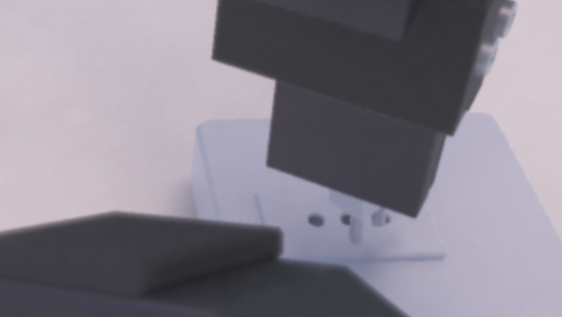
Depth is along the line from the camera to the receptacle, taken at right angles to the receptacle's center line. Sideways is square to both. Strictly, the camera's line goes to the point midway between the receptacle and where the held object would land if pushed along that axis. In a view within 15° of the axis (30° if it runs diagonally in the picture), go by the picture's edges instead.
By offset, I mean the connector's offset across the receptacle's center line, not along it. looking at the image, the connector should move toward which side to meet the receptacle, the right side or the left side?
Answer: the left side
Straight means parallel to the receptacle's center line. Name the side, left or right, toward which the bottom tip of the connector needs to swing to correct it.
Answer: left
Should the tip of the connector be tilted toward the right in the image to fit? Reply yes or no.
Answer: no
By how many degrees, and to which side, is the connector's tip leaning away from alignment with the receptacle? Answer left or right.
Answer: 6 degrees, right
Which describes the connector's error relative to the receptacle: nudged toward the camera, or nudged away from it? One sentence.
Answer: It's nudged toward the camera.
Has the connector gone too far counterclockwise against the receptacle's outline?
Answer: Yes
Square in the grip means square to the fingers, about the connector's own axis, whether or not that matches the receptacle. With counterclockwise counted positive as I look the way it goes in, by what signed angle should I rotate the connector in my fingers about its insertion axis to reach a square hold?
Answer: 22°
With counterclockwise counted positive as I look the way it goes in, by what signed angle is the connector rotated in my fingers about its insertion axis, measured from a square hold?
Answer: -22°
